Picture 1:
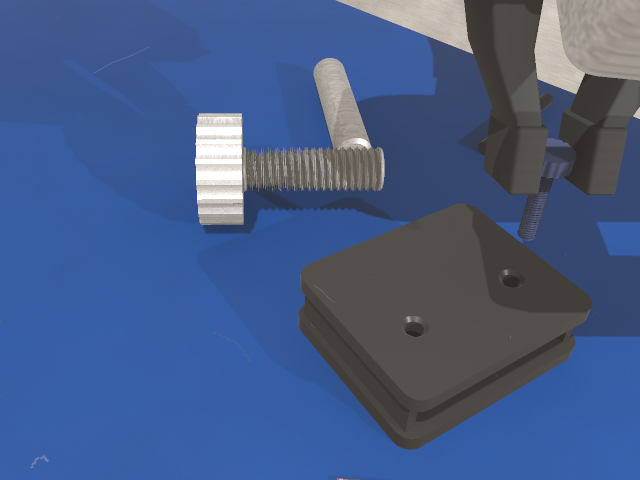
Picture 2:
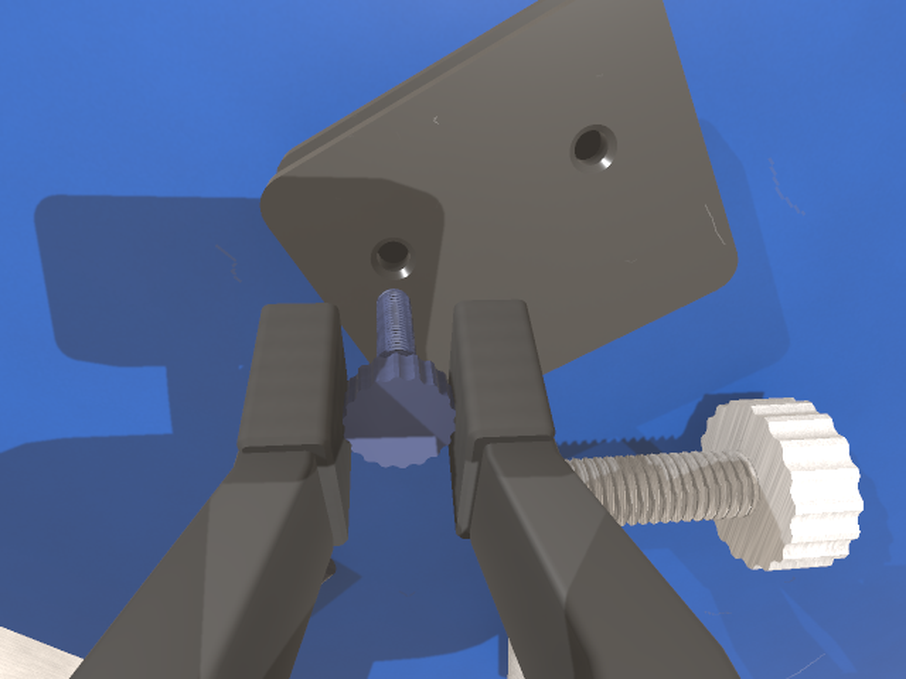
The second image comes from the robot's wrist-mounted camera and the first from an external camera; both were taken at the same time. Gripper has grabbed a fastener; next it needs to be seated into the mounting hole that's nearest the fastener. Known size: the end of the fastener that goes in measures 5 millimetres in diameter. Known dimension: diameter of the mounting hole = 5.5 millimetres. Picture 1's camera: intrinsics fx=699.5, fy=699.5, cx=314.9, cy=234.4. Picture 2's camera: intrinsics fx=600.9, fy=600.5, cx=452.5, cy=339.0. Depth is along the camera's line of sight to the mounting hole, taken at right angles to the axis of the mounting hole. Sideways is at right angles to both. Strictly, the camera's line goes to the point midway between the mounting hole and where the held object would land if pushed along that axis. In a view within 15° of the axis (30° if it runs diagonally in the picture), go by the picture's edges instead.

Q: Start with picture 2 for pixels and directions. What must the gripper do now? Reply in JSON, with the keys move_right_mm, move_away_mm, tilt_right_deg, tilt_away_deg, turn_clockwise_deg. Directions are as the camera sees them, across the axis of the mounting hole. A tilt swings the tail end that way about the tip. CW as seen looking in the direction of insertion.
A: {"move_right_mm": 0.2, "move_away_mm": 0.0, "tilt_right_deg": 0, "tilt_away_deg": 0, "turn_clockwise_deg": 0}
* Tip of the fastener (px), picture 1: (526,235)
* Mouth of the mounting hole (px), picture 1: (511,278)
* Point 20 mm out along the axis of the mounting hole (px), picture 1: (528,225)
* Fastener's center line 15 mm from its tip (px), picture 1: (539,191)
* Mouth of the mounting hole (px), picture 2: (393,259)
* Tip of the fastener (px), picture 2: (393,303)
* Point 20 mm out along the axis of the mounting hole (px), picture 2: (395,314)
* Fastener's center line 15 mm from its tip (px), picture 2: (396,358)
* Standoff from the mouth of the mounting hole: 16.5 mm
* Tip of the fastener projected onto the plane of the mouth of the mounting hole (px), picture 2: (392,259)
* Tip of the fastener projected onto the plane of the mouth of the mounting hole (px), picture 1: (512,278)
